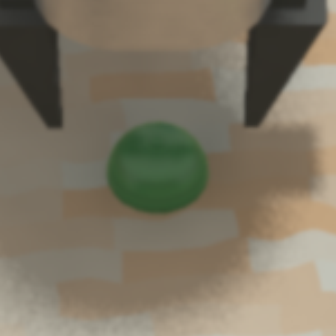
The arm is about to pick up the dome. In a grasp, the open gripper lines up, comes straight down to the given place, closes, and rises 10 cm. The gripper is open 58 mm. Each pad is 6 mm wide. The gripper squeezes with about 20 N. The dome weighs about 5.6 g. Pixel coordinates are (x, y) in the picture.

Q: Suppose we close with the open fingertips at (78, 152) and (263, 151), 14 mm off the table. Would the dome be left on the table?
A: Yes.
